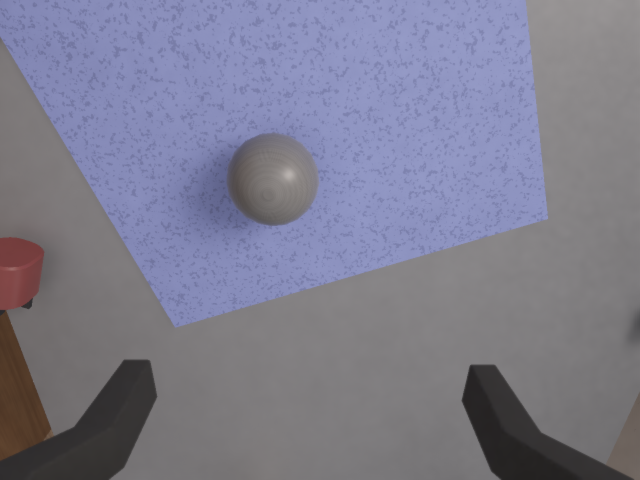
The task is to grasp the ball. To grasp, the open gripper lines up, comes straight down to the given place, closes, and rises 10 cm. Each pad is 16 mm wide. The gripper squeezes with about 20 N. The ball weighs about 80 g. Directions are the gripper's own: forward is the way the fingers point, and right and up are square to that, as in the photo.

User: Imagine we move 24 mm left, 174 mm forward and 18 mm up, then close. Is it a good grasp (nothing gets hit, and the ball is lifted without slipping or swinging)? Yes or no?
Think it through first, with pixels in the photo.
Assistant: Open fingertips: (208, 172) and (352, 175)
Their height above the table: 32 mm
Way in: clear.
The fingers overlap it by 32 mm from their tips.
Width at the pads: 63 mm
Once gripped, the pads press on it head-on.
Weight: about 80 g
Center of mass: (273, 180), 5 mm horizontally from the middle of where it's gripped
The pads can hold that.
Answer: Yes
